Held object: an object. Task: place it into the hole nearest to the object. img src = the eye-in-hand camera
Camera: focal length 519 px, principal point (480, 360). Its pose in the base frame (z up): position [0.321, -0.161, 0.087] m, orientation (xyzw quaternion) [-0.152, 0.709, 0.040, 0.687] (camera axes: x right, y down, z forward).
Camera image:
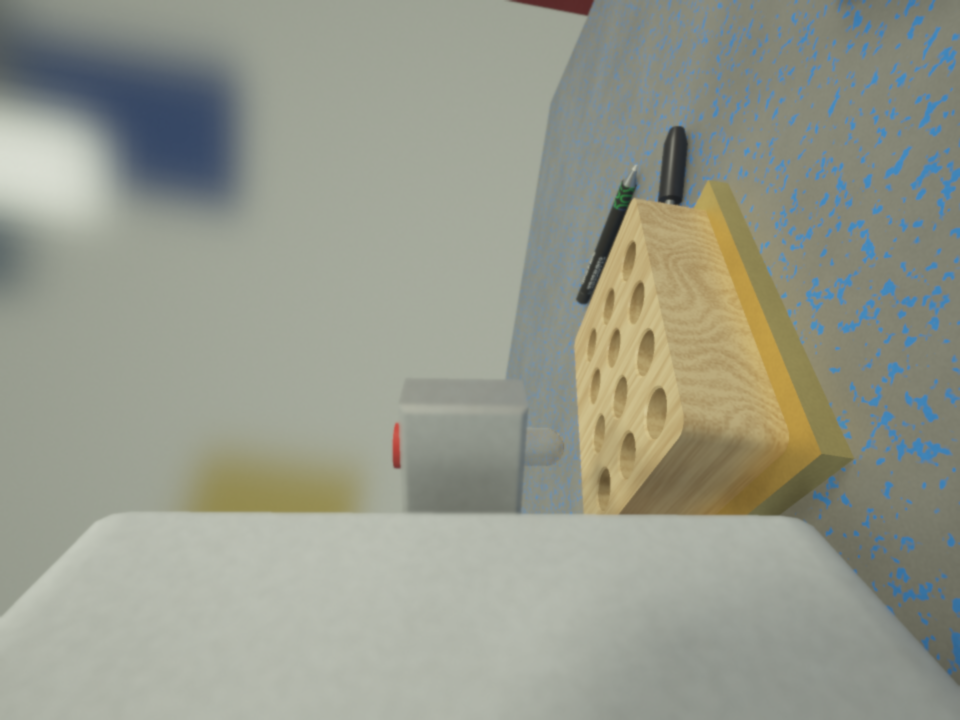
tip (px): (563, 447)
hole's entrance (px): (626, 455)
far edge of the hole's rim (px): (618, 454)
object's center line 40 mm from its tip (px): (427, 445)
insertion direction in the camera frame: [0.99, 0.15, 0.05]
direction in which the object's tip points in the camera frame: [1.00, 0.02, 0.03]
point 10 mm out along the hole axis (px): (592, 450)
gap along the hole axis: 18.3 mm
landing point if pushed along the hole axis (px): (624, 455)
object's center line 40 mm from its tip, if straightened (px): (428, 427)
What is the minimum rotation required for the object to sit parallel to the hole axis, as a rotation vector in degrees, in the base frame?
[8, 1, 0]
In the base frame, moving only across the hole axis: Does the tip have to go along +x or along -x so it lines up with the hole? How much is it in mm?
-x, 1.4 mm
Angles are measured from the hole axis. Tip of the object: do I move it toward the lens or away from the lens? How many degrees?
Away from the lens, 2°
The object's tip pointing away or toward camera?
toward
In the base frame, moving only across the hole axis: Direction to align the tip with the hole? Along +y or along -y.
-y
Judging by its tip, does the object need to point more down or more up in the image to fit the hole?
down
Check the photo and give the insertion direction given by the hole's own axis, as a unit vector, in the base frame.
[0.00, 0.00, -1.00]
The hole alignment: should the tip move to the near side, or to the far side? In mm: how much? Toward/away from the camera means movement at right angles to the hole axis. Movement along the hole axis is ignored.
near side, 1.6 mm
